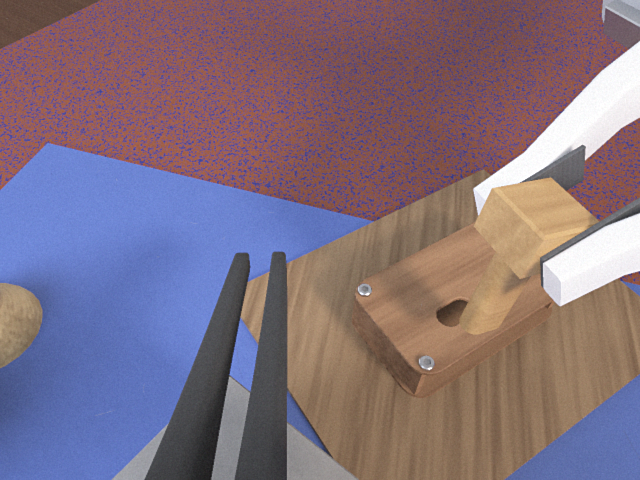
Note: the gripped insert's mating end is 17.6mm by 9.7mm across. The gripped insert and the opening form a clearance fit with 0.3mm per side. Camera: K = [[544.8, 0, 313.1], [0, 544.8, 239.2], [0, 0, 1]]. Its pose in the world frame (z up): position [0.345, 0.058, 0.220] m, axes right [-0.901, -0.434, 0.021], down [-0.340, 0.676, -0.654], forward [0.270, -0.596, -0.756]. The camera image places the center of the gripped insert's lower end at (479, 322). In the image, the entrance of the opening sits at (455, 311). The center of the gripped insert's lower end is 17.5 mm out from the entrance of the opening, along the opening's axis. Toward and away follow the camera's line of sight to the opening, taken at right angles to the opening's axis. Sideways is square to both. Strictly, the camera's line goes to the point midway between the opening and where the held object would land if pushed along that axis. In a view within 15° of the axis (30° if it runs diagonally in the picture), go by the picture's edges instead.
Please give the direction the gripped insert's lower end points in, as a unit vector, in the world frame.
[0.07, 0.14, -0.99]

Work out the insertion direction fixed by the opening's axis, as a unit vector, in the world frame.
[0.00, 0.00, -1.00]

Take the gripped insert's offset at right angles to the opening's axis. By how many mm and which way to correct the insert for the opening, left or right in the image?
10.1 mm left

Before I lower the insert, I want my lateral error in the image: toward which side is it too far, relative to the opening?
The right.

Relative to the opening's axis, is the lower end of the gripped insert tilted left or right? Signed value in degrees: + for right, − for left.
-4

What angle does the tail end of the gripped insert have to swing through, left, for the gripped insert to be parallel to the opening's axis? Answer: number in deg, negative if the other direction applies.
4

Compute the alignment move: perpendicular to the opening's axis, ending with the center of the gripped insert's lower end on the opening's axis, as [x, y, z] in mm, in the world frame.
[9.4, -13.7, 0.0]

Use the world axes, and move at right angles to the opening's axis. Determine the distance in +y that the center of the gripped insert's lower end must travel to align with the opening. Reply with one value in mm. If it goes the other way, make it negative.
-13.7

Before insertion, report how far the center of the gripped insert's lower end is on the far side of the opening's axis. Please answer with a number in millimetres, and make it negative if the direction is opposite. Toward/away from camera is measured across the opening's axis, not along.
-13.2

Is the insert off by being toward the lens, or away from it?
Toward the lens, 13.2 mm.

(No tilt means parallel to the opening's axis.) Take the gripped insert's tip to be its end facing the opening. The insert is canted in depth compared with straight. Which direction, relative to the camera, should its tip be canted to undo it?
Away from the camera

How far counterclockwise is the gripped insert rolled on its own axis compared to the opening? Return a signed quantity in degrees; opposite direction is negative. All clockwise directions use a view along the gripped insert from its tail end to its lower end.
-10

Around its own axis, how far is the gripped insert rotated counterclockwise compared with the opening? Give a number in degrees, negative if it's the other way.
-10
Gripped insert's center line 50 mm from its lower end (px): (535, 226)
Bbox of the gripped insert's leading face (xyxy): [459, 311, 498, 334]
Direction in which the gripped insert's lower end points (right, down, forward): [-0.15, 0.72, 0.68]
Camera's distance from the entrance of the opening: 24.2 cm
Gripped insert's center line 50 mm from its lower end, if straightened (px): (519, 236)
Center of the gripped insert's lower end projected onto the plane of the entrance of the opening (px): (468, 345)
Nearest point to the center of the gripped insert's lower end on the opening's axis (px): (465, 287)
